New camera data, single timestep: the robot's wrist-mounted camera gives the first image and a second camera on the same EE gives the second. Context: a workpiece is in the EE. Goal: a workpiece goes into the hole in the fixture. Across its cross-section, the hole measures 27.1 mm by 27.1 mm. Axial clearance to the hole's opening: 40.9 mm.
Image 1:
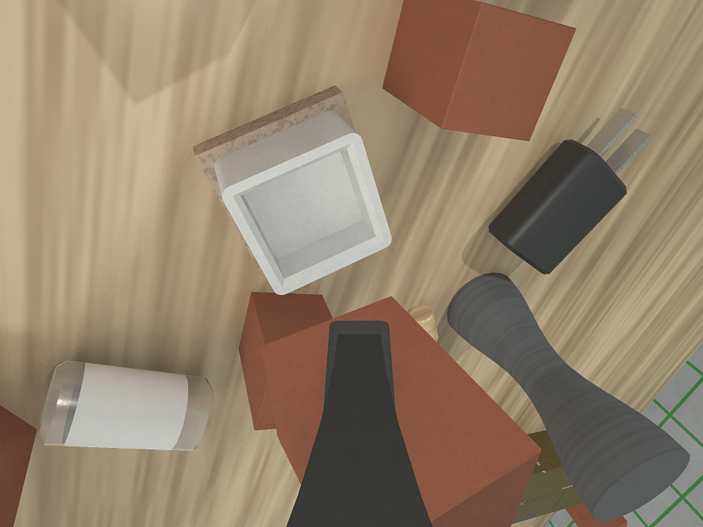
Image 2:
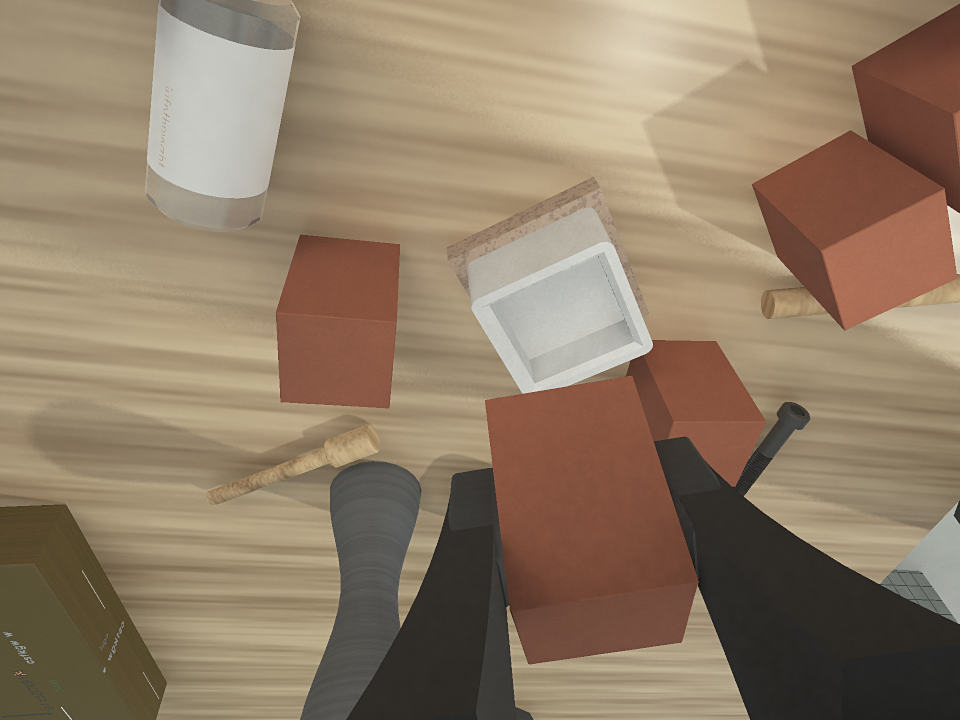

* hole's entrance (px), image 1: [315, 220]
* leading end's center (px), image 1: [332, 367]
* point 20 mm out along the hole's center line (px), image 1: [339, 264]
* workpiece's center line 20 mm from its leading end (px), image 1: [391, 453]
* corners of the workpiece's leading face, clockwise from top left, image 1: [260, 345], [390, 295], [386, 384], [277, 436]
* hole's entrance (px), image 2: [565, 327]
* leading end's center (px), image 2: [562, 428]
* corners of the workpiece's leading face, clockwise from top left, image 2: [484, 399], [632, 374], [628, 454], [503, 474]
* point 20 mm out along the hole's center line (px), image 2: [582, 381]
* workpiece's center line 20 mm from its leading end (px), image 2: [583, 531]
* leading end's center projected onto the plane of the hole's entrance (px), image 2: [530, 305]
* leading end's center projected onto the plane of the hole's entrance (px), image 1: [285, 251]
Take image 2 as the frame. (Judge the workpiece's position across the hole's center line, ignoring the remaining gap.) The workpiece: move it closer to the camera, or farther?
Farther
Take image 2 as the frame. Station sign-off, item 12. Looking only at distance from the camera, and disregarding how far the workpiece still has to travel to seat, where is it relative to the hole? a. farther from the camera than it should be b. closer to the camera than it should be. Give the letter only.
b
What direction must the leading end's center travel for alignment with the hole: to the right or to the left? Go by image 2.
right
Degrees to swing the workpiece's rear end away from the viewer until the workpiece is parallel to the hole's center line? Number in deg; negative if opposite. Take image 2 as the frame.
-10
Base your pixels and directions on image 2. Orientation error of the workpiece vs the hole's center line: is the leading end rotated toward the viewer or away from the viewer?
toward
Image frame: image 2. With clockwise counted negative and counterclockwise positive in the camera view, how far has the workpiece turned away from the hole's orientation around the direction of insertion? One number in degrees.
-16°
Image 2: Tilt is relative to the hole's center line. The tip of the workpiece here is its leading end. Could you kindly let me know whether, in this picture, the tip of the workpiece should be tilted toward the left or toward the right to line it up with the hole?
The tip should be tilted toward the left.
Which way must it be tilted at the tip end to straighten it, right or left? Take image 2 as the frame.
left
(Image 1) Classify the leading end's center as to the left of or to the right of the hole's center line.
left
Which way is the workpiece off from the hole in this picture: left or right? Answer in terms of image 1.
left
